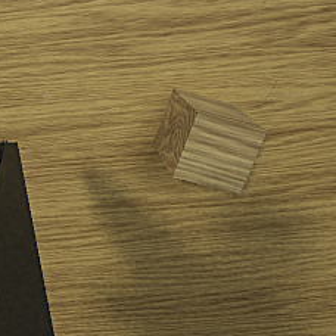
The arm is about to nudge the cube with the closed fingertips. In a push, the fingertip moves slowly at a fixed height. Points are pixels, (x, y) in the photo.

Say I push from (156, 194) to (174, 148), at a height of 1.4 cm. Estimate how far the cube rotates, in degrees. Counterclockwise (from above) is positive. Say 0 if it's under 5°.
-14

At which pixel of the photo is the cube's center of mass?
(204, 137)
